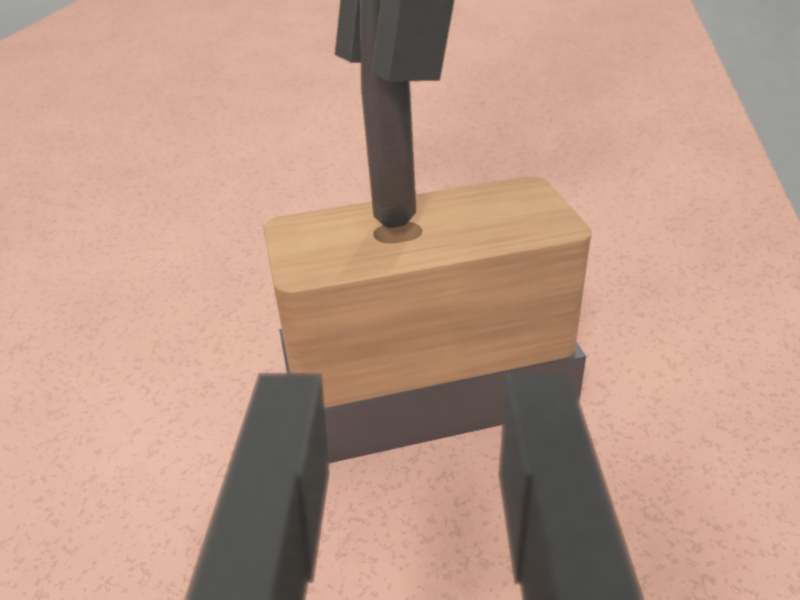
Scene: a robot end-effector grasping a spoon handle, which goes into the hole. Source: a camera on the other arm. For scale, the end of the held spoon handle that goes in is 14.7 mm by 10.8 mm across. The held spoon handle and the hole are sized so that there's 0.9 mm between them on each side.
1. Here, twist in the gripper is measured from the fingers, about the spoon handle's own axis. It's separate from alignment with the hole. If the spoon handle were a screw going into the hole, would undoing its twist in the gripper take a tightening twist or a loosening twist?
It would take a loosening twist of 22.3 degrees.

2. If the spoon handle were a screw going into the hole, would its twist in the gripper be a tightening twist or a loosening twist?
It would be a tightening twist of 22.3 degrees.

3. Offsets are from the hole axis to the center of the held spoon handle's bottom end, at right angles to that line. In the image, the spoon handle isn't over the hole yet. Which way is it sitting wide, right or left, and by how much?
Left, 0.6 mm

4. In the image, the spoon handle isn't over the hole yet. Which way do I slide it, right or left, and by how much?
Right, 0.6 mm

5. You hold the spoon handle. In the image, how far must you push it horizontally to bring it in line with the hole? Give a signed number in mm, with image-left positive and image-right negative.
-0.6 mm

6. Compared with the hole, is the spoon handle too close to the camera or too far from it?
Too far

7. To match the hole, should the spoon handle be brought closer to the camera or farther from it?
Closer

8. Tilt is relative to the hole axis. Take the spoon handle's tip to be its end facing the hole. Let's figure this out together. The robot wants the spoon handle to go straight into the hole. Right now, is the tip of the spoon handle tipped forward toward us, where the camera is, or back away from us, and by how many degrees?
Back away from us, 2.0 degrees.

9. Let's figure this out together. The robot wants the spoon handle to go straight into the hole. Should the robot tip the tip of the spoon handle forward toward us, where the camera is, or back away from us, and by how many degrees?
Forward toward us, 2.0 degrees.
